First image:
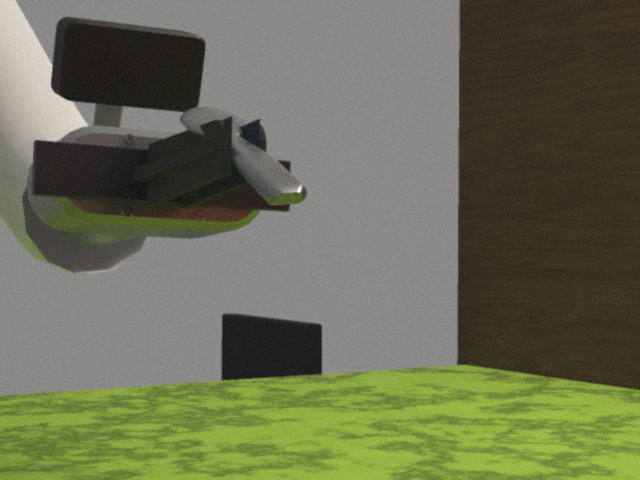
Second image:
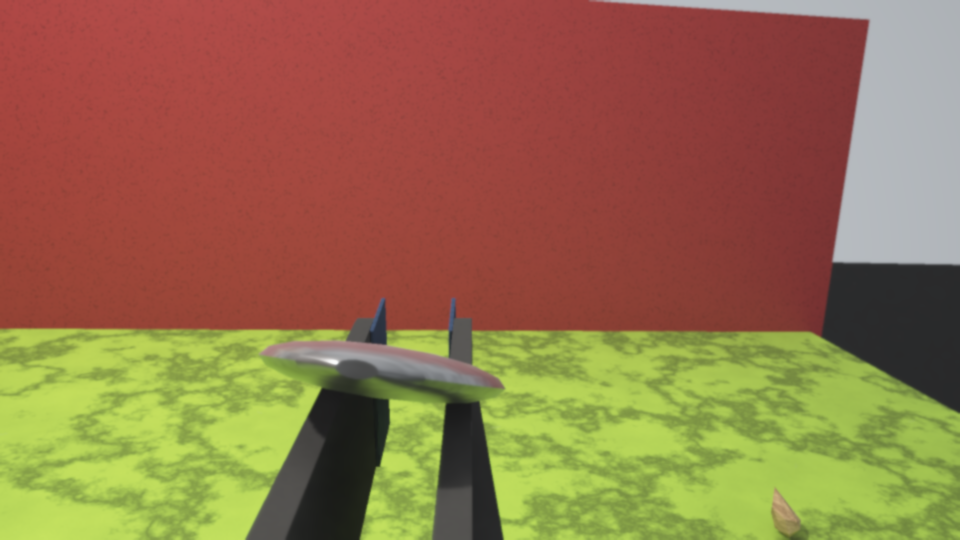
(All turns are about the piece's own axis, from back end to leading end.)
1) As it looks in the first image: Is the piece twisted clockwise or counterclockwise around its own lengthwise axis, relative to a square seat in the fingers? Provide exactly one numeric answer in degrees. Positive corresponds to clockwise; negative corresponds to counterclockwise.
-8
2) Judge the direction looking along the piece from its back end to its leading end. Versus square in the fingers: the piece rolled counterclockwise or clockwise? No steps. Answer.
Clockwise
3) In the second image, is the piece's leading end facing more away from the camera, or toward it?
Away
